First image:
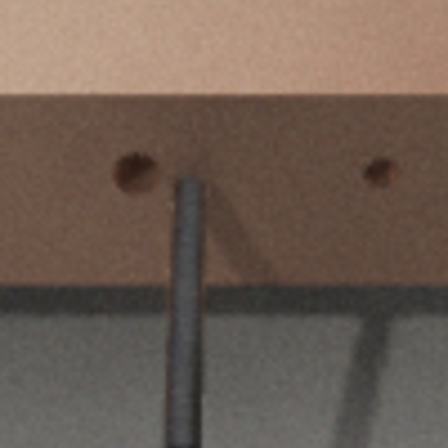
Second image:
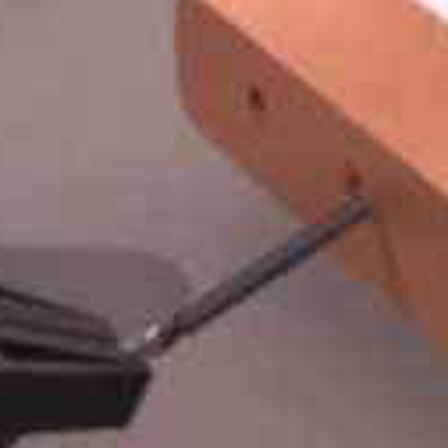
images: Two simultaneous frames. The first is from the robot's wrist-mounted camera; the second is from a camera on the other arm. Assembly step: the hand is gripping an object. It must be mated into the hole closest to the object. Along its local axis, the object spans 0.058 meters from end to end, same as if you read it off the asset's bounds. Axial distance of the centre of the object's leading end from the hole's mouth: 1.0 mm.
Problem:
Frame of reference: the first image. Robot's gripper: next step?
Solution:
Swing the object's rear end 20 degrees to the near side, pivoting on its leading end. Shift the object 4.6 mm left. Then push it straight in.
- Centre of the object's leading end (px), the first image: (189, 184)
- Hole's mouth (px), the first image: (136, 174)
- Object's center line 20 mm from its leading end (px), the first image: (183, 389)
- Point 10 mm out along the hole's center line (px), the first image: (134, 244)
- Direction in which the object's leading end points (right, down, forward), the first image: [0.03, -0.90, 0.43]
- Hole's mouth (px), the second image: (351, 180)
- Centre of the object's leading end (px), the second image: (365, 203)
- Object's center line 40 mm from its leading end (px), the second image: (76, 395)
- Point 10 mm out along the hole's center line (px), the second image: (278, 203)
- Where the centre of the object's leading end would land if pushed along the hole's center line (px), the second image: (372, 201)
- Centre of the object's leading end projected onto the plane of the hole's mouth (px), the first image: (189, 177)
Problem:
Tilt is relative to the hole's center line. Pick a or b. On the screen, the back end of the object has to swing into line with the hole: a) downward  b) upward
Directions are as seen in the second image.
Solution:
b
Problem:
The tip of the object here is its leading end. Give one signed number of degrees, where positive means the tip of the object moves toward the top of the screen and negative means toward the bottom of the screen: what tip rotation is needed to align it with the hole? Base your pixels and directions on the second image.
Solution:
-15
